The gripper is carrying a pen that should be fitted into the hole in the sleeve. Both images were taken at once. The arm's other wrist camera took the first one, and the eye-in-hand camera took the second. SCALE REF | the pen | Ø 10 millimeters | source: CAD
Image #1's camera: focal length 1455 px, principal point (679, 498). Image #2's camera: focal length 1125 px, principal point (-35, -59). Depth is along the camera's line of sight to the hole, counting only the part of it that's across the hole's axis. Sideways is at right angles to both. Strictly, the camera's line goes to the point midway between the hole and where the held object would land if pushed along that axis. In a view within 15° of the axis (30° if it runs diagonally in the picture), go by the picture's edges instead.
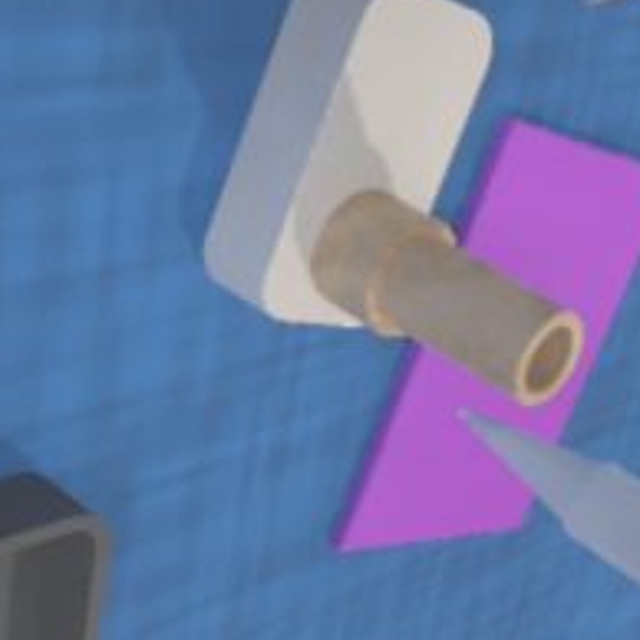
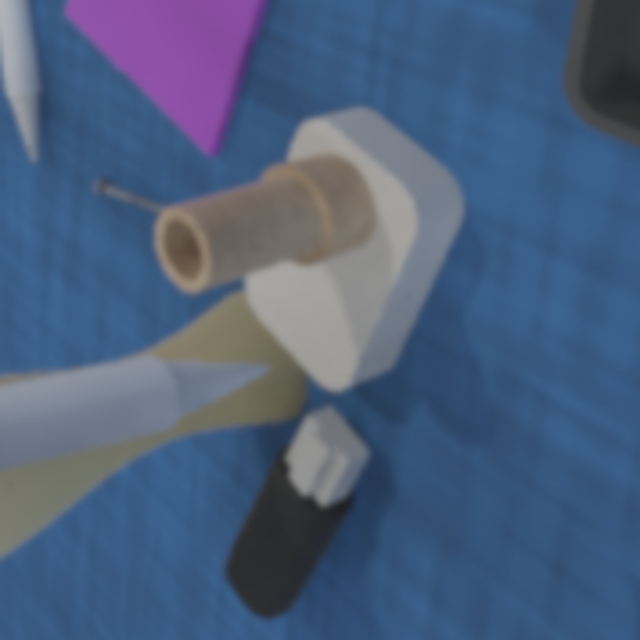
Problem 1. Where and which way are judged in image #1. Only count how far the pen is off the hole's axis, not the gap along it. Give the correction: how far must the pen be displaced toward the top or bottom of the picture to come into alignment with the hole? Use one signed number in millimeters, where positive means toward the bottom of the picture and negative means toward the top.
-11.8 mm
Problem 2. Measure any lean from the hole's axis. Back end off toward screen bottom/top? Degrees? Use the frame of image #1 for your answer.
Toward screen bottom, 2°
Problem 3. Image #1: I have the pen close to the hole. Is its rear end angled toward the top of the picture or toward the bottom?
Bottom
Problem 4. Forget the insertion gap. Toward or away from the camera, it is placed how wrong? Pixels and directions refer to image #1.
Too much toward the camera
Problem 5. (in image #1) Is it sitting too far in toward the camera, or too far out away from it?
Too far in toward the camera
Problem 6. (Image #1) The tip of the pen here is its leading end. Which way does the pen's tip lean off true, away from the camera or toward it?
Toward
